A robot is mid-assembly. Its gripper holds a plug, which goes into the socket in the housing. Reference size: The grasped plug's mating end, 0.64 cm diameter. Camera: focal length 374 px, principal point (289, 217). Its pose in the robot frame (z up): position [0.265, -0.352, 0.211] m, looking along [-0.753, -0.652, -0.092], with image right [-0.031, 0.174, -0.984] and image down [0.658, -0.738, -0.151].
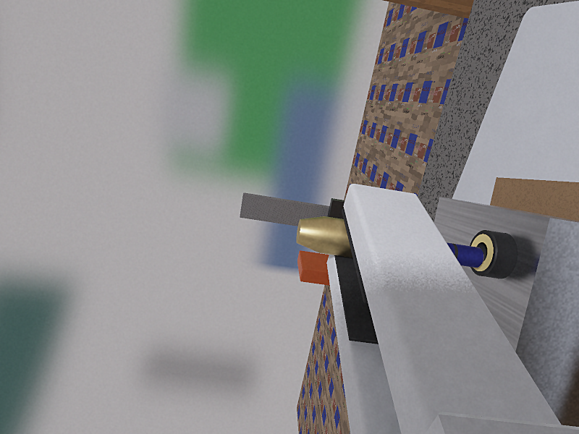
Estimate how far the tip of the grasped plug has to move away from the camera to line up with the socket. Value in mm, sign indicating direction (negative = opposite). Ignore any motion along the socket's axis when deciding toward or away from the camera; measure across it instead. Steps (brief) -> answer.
Tip at (479, 257), socket at (481, 252)
Gap along the axis ≈ 1.6 mm
Pushed straight in, it lands at (484, 258)
Its miss has a component of 4.4 px closer to the camera
Scale that way ≈ 1.98 px/mm
Offset = 4.4 / 1.98 = 2.2 mm
So: 2.2
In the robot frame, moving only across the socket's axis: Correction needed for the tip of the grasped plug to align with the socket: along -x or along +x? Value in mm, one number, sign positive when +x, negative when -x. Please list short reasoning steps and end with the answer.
Move down in the image ≈ -1.7 mm, along [0.67, -0.74, 0.00]
Move farther from the camera ≈ 2.2 mm, along [-0.74, -0.67, 0.00]
x: -1.7 × 0.67 + 2.2 × -0.74 = -2.8 mm
So: -2.8
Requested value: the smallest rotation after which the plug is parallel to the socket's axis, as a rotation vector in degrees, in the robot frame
[0, 0, 0]
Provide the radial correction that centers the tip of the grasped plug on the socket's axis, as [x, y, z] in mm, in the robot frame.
[-2.8, -0.3, 0.0]
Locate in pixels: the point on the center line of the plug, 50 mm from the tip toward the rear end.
(321, 234)
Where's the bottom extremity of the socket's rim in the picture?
(479, 263)
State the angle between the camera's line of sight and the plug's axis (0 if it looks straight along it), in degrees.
57°
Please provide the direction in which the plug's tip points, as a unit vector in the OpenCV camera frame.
[0.98, 0.15, 0.09]
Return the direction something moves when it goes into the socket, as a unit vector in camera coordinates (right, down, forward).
[0.98, 0.15, 0.09]
